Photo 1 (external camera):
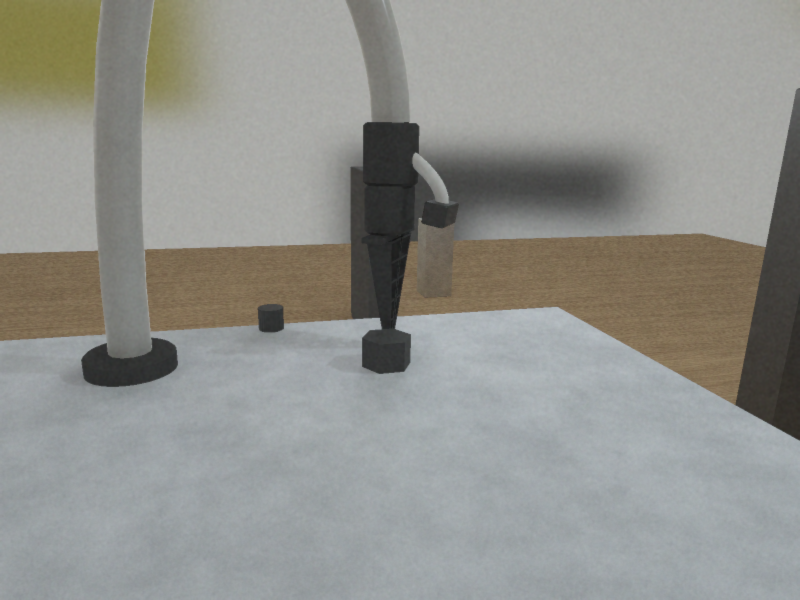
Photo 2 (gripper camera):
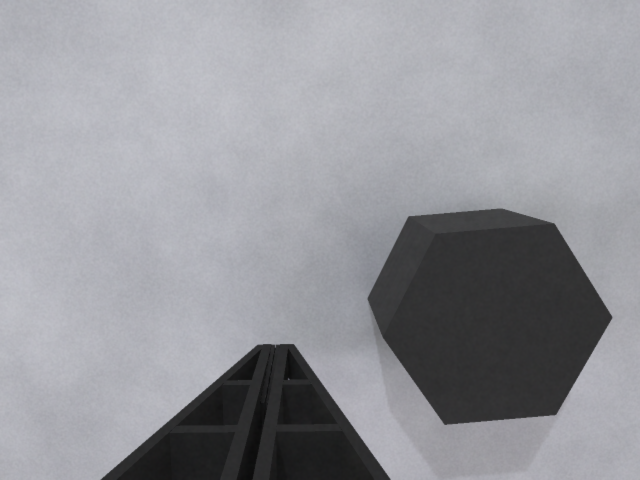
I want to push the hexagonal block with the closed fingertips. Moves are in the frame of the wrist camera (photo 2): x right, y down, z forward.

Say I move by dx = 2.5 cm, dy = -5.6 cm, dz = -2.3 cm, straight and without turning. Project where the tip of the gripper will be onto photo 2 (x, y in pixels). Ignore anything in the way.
[372, 146]

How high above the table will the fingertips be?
2.1 cm

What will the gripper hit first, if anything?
Nothing

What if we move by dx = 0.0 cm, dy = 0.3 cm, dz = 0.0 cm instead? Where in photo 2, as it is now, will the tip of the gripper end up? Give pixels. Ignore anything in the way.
[276, 369]
